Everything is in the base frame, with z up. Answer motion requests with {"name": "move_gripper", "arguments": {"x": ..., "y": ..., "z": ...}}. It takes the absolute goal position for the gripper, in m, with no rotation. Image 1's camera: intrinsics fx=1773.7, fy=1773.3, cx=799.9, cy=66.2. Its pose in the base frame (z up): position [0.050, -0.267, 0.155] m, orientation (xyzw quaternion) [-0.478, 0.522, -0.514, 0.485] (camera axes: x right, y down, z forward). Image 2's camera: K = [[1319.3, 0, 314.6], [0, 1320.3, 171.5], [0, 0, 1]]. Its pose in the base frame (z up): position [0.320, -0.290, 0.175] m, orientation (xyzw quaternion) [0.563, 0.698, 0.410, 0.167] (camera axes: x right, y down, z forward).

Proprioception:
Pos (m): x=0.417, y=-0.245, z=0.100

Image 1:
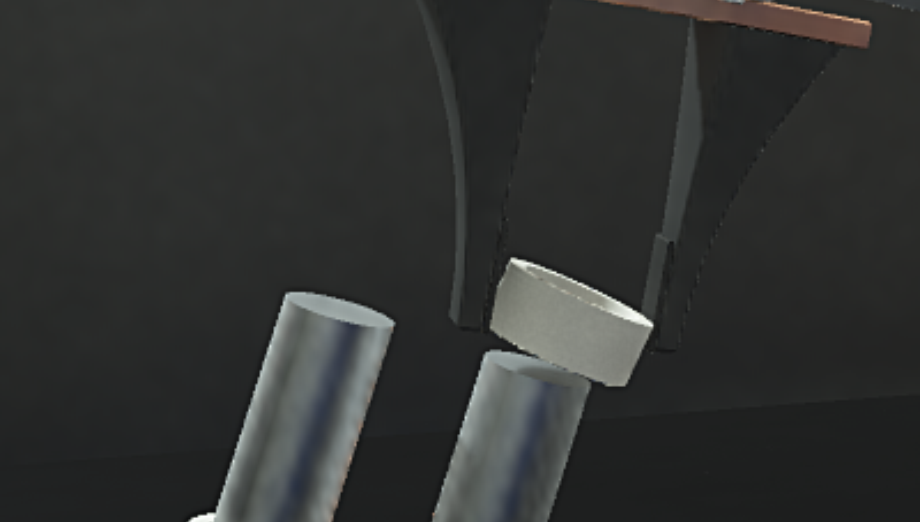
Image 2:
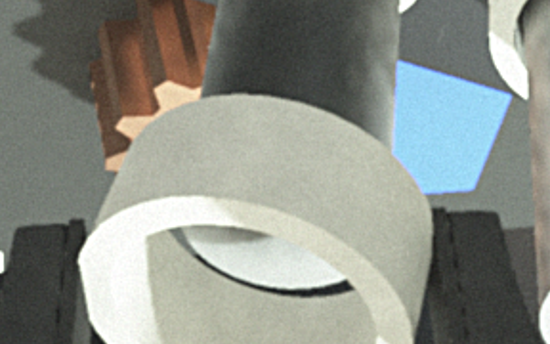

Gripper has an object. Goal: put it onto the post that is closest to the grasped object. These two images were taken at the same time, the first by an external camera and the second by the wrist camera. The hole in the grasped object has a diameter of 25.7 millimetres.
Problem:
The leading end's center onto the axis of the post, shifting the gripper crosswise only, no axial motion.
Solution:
{"name": "move_gripper", "arguments": {"x": 0.423, "y": -0.243, "z": 0.101}}
